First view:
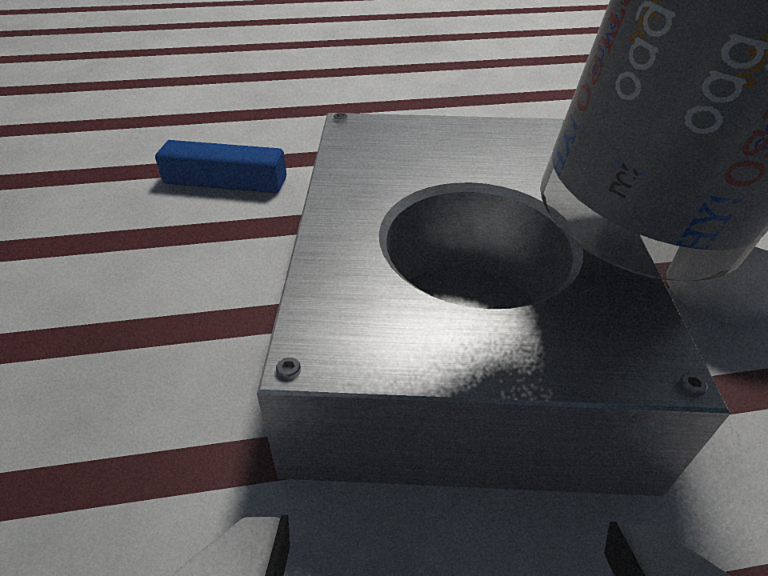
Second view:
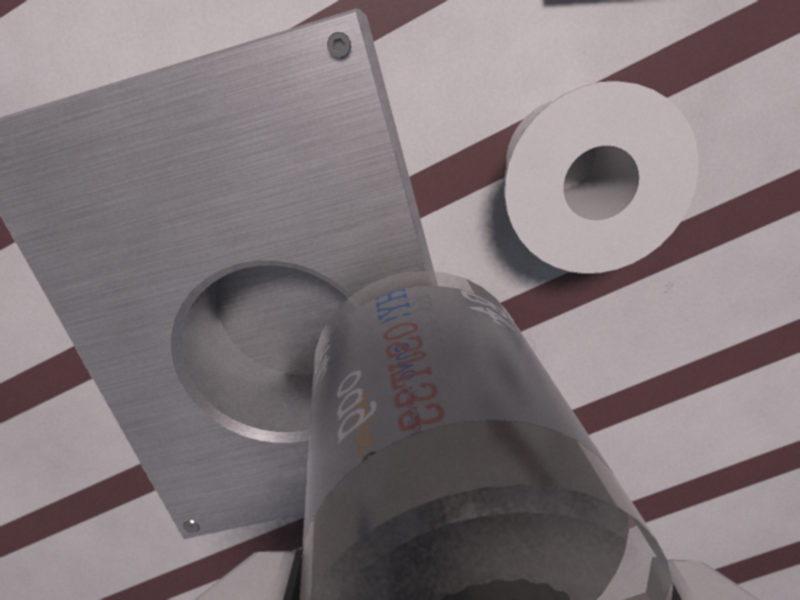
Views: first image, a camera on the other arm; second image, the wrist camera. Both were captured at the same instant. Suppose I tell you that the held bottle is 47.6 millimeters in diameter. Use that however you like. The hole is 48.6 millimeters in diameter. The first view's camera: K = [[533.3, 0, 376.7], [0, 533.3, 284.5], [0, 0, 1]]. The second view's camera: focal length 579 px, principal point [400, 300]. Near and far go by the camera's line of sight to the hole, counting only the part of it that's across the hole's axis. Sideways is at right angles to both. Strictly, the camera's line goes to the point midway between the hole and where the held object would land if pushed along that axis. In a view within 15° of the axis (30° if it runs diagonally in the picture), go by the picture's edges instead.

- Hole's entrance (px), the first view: [479, 237]
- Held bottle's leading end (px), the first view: [636, 216]
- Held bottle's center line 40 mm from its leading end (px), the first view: [732, 46]
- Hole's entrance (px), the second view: [275, 358]
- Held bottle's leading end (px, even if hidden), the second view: [417, 363]
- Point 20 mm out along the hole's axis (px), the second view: [258, 403]
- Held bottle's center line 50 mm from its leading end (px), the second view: [461, 527]
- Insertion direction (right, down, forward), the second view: [0.00, -0.40, 0.91]
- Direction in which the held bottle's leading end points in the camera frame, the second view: [-0.11, -0.40, 0.91]
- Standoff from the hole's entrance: 11.2 mm
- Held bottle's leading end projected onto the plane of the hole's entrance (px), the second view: [416, 340]
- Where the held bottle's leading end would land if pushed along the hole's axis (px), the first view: [621, 252]
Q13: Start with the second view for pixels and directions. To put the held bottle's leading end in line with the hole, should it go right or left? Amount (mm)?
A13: Left, 33.9 mm
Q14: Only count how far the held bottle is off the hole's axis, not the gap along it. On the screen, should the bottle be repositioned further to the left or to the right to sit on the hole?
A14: It should be repositioned further to the left.
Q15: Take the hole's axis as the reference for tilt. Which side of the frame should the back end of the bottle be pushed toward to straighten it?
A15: Left
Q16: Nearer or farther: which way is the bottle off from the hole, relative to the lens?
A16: Nearer
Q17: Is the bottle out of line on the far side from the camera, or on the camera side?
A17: On the camera side, 11.4 mm.
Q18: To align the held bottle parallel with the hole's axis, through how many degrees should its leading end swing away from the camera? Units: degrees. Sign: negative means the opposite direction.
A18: -1
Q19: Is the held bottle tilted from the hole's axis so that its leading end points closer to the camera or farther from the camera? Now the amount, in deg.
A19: Farther, 1°
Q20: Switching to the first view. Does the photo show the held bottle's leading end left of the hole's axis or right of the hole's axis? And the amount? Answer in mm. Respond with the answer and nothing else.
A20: Right, 34.9 mm
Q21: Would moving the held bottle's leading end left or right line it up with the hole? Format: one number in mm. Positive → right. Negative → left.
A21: -34.9
